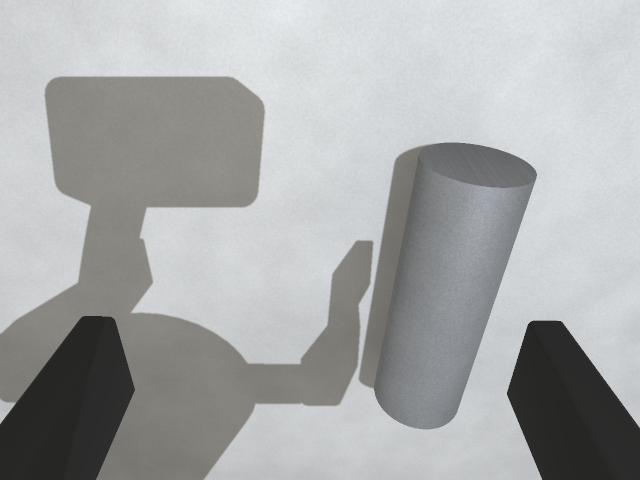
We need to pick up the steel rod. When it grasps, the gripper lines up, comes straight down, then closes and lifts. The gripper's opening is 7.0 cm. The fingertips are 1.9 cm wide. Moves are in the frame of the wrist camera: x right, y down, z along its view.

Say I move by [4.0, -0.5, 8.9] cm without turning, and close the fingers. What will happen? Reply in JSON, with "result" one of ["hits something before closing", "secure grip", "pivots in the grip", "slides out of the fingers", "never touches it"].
{"result": "secure grip"}
